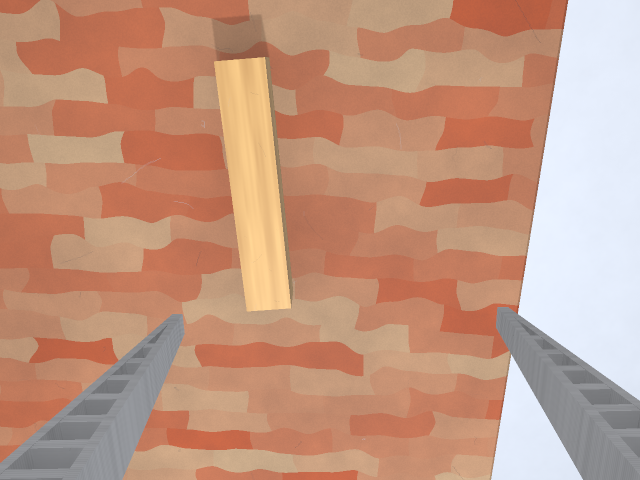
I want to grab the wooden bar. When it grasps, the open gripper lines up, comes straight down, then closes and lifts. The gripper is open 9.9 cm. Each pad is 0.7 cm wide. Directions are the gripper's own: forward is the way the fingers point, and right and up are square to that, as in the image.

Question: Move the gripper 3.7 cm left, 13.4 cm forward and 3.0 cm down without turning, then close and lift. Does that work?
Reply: No.

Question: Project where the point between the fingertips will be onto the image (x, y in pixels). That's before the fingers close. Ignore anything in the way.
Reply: (266, 264)

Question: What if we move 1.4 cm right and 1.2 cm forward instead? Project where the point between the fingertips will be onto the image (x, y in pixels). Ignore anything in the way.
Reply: (380, 303)

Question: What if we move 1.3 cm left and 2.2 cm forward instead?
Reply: (300, 293)

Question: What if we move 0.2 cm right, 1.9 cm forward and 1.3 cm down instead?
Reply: (345, 330)

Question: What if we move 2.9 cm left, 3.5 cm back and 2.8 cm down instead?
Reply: (239, 474)

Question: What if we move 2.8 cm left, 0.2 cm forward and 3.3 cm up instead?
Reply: (245, 219)

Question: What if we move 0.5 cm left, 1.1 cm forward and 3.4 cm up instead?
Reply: (322, 207)

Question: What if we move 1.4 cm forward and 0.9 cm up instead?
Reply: (338, 276)

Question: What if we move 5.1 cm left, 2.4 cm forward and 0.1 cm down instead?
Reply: (196, 296)
